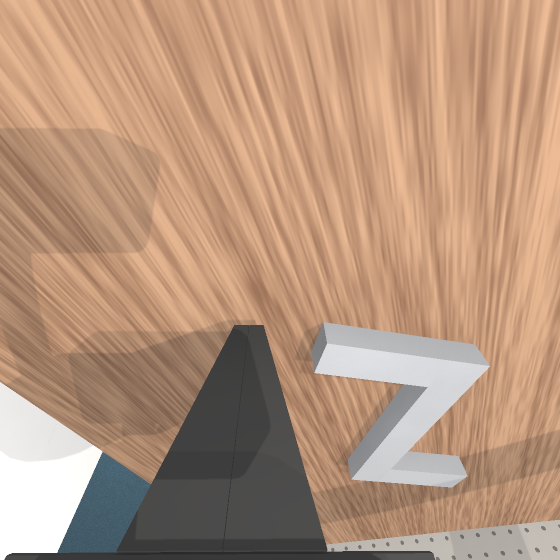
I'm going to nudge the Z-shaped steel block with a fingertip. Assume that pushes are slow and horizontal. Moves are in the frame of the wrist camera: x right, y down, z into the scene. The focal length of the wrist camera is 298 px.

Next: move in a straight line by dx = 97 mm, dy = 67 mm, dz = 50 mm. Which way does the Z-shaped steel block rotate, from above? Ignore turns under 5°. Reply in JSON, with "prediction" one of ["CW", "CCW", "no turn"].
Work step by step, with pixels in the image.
The push goes from (249, 335) to (418, 430).
In the image, it goes mostly right.
The center of mass is at (402, 423).
The push's line passes through the center of mass.
Pushing right, through the center of mass, slides it with almost no turn.
Answer: {"prediction": "no turn"}
